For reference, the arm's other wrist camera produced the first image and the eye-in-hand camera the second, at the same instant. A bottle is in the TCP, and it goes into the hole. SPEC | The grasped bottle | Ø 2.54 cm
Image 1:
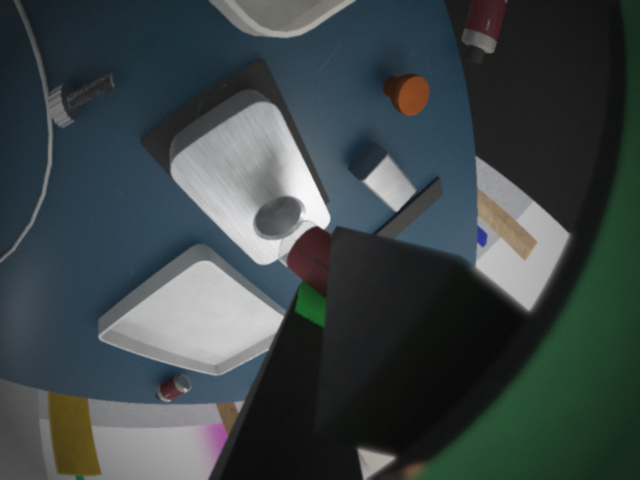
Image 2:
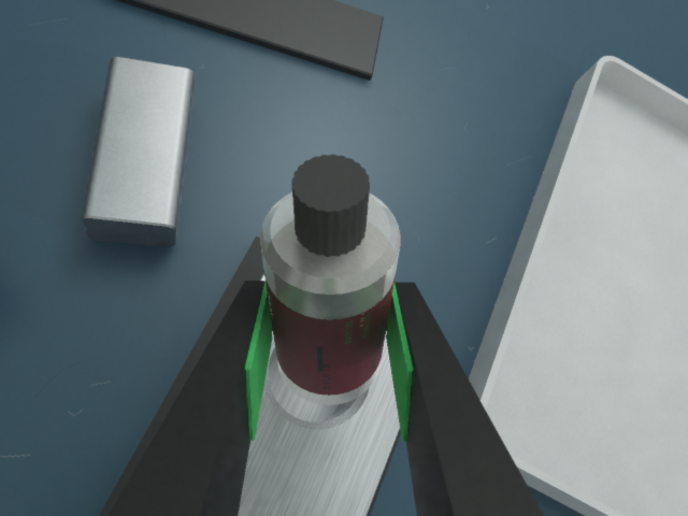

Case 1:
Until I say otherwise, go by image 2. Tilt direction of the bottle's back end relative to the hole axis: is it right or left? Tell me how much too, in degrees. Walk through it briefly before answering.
Leading end at (329, 359)
50 mm back along its center line: (330, 236)
If it were straight, that would be at (397, 312)
The difference has a component of 60.4 px left
At about 5.43 px/mm, that's 60.4 / 5.43 = 11.1 mm
Its back end leans asin(11.1 / 50) = 13° that way, so its leading end points right
Answer: Left, 13°
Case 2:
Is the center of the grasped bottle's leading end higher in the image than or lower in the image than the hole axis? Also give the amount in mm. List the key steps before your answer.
Leading end at (329, 359), hole at (317, 371)
Gap along the axis ≈ 18.1 mm
Pushed straight in, it lands at (313, 369)
Its miss has a component of 1.1 px up in the image
Scale that way ≈ 3.64 px/mm
Offset = 1.1 / 3.64 = 0.3 mm
Answer: Higher, 0.3 mm
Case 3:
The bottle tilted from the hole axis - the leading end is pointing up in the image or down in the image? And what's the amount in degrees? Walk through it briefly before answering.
Leading end at (329, 359)
50 mm back along its center line: (330, 236)
If it were straight, that would be at (397, 312)
The difference has a component of 77.9 px up in the image
At about 5.39 px/mm, that's 77.9 / 5.39 = 14.5 mm
Its back end leans asin(14.5 / 50) = 17° that way, so its leading end points down in the image
Answer: Down, 17°
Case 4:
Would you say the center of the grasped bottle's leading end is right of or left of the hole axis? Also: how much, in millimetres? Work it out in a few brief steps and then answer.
Leading end at (329, 359), hole at (317, 371)
Gap along the axis ≈ 18.1 mm
Pushed straight in, it lands at (313, 369)
Its miss has a component of 4.0 px left
Scale that way ≈ 3.53 px/mm
Offset = 4.0 / 3.53 = 1.1 mm
Answer: Left, 1.1 mm
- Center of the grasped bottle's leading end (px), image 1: (294, 239)
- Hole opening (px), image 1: (280, 219)
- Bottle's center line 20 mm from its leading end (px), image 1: (324, 262)
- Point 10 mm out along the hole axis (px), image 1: (286, 231)
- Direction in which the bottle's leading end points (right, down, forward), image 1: [-0.74, -0.53, 0.41]
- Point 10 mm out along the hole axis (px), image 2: (326, 365)
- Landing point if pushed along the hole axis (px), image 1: (281, 218)
